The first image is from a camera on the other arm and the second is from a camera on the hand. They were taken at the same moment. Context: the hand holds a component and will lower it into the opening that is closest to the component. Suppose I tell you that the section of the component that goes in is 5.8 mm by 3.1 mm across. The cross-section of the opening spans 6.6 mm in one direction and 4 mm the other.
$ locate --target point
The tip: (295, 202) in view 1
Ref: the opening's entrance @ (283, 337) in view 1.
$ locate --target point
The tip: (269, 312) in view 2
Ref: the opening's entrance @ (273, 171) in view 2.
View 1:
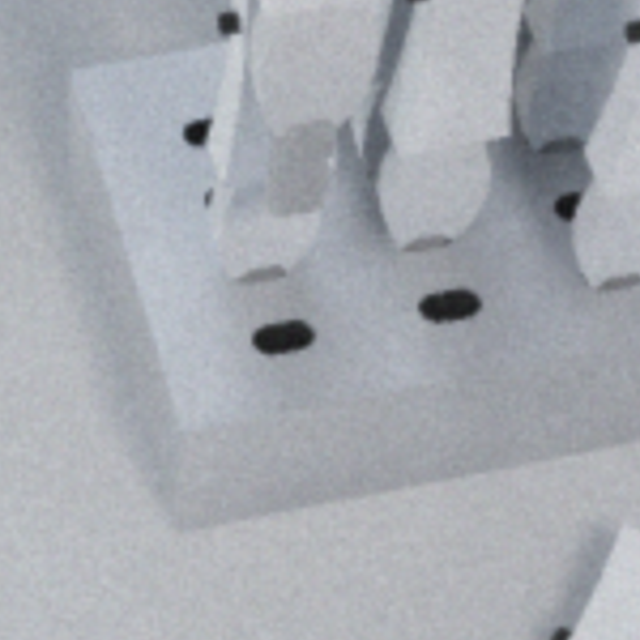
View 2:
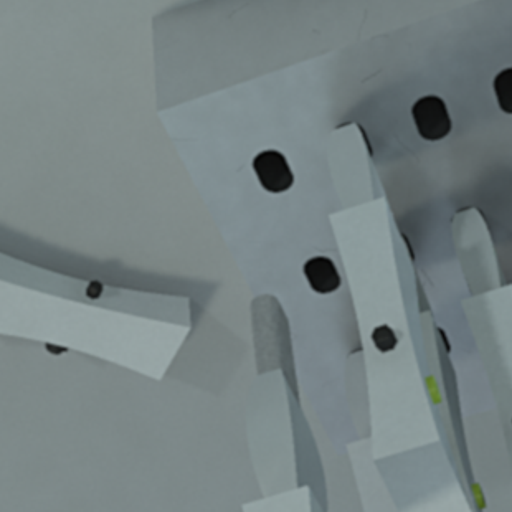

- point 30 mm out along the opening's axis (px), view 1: (308, 133)
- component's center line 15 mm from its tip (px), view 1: (309, 87)
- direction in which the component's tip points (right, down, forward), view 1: [0.01, 0.47, 0.88]
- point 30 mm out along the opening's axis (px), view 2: (300, 361)
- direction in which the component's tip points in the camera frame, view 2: [-0.11, -0.69, 0.72]
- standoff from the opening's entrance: 23 mm
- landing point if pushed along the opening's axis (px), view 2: (251, 169)
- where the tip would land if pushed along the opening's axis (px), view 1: (276, 357)
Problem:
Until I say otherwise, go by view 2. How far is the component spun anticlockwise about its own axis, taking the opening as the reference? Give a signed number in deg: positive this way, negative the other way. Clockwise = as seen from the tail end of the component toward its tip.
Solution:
0
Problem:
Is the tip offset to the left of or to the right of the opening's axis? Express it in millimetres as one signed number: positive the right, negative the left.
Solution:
-2
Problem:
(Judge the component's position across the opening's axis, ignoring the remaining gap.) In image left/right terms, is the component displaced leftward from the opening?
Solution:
Yes
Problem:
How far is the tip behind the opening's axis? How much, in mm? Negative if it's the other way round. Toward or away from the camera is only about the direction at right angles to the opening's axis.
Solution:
-1
